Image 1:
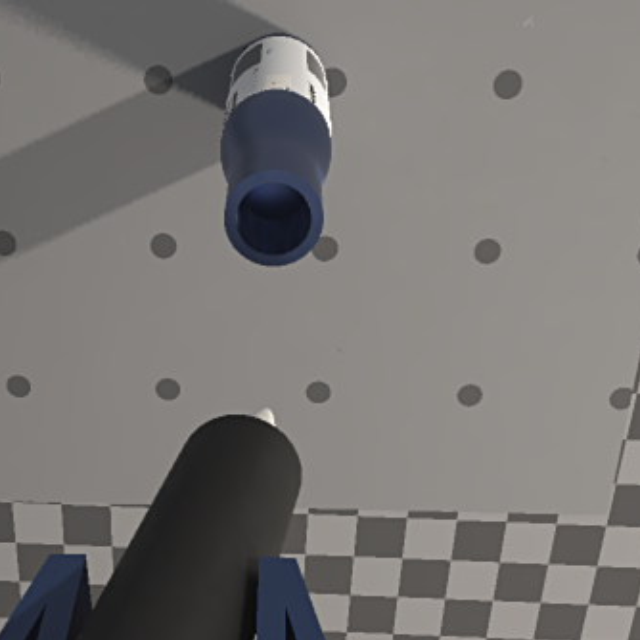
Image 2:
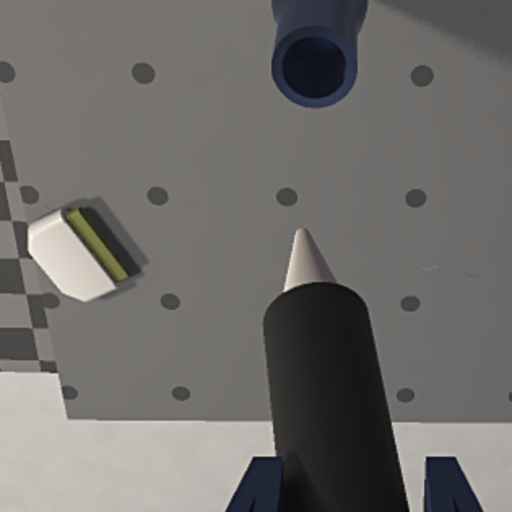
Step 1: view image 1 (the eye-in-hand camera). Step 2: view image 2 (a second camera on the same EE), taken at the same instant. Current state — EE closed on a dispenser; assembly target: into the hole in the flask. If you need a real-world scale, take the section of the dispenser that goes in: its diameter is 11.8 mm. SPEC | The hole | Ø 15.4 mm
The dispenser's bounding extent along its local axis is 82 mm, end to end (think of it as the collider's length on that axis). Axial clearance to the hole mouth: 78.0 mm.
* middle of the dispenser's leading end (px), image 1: (264, 415)
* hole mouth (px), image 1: (273, 219)
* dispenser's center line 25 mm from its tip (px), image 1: (236, 481)
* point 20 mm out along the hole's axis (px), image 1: (272, 255)
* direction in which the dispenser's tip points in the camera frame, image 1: [0.17, -0.43, 0.89]
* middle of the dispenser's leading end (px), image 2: (302, 233)
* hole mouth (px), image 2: (314, 68)
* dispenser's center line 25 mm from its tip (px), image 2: (318, 335)
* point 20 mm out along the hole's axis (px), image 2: (311, 104)
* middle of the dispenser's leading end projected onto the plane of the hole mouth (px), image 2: (316, 56)
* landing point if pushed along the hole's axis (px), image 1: (271, 232)

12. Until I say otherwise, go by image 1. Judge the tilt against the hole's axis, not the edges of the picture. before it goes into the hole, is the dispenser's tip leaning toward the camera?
no

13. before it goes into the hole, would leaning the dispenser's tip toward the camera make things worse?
no

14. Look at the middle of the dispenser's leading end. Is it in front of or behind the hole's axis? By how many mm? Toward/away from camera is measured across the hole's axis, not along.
3 mm behind

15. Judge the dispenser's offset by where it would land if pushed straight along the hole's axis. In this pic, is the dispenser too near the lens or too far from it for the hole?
Too far

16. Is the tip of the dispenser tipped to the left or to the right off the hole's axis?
right

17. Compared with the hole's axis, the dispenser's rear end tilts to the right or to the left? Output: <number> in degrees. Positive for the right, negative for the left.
-8
